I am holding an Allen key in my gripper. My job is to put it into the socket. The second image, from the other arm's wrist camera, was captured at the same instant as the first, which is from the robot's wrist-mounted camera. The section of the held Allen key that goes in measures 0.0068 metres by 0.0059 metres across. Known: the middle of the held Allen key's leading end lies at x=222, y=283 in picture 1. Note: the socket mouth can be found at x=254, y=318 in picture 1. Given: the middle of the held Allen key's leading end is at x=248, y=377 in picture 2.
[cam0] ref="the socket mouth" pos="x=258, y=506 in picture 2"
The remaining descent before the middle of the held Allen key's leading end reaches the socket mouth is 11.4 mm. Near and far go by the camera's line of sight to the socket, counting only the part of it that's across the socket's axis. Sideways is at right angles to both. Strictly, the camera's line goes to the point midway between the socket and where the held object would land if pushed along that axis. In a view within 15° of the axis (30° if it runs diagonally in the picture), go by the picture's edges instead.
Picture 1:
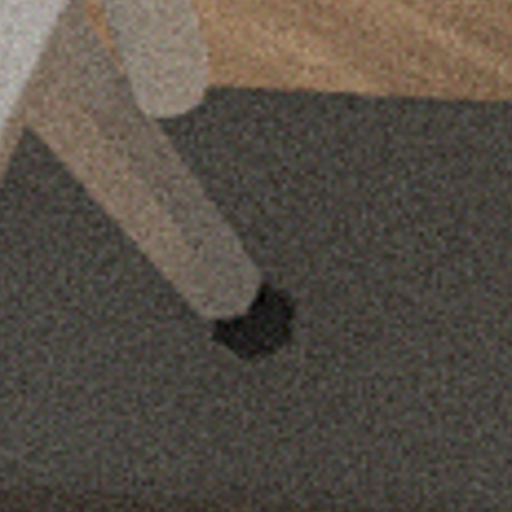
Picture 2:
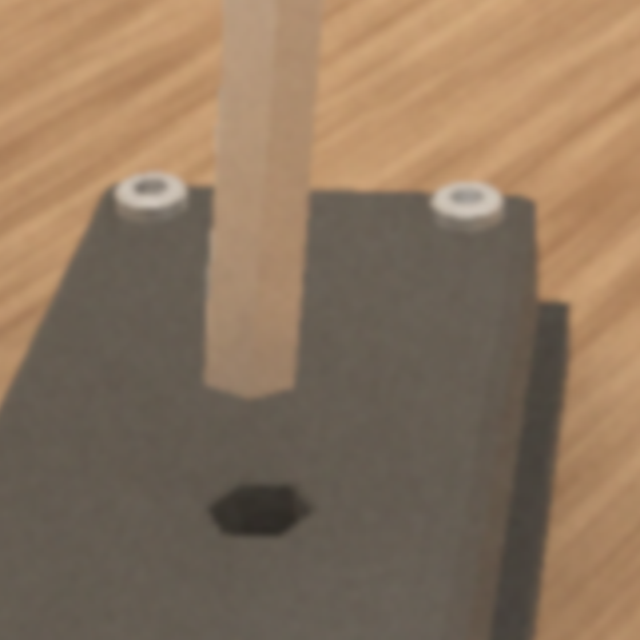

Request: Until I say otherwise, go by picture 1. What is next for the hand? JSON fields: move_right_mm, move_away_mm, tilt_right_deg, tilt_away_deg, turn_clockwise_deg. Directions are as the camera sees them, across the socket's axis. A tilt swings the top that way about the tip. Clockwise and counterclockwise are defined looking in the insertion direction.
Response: {"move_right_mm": 1.3, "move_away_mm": -0.4, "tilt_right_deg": 3, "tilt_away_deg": 6, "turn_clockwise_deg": -19}
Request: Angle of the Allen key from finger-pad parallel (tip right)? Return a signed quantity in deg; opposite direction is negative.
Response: 0.6
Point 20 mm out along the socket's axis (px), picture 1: x=226, y=250
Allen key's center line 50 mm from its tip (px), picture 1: x=118, y=151
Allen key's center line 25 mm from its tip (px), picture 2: x=271, y=36
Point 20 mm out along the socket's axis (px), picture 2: x=239, y=255
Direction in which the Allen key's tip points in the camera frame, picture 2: [-0.13, 0.84, 0.52]
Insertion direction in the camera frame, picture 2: [0.00, 0.85, 0.52]
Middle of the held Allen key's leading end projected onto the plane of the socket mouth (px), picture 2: x=259, y=517
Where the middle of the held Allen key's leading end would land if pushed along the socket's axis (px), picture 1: x=238, y=321
